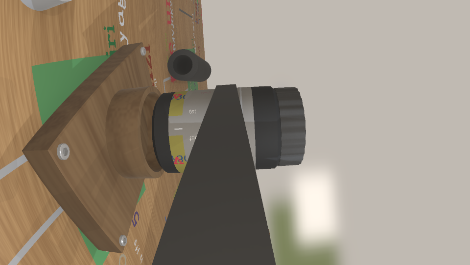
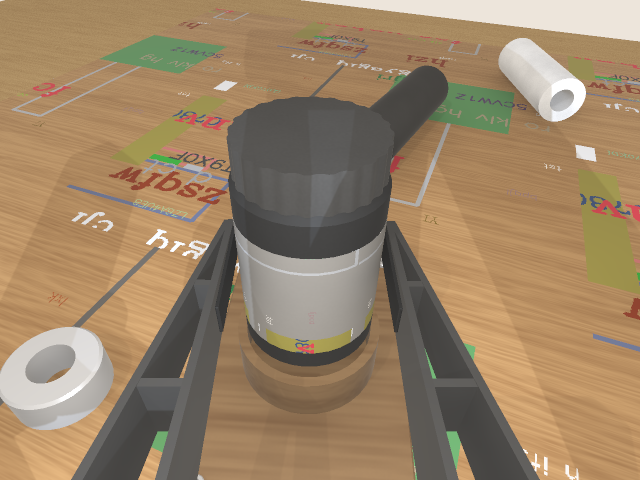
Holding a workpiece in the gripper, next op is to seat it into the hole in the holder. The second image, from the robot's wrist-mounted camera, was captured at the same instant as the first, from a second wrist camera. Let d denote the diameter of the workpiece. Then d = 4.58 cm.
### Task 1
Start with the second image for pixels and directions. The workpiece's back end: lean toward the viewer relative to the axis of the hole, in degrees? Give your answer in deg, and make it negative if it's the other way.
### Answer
0
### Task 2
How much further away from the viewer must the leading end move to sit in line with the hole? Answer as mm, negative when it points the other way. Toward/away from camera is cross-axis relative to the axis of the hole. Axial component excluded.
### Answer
1.3
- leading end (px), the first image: (164, 133)
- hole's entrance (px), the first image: (156, 132)
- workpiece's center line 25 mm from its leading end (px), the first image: (207, 130)
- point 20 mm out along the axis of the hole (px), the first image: (189, 130)
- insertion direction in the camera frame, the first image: [-1.00, 0.05, 0.03]
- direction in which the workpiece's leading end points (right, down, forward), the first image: [-1.00, 0.05, 0.03]
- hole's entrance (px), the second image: (309, 322)
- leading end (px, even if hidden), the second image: (309, 316)
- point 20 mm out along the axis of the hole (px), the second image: (309, 286)
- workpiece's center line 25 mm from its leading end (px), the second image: (309, 268)
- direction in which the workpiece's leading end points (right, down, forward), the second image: [-0.02, 0.76, 0.65]
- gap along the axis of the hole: 5.5 mm
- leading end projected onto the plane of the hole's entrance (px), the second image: (309, 325)
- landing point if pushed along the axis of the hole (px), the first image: (155, 133)
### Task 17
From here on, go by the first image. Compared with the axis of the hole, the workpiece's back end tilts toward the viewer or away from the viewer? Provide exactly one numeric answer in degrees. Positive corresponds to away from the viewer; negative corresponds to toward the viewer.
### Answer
0
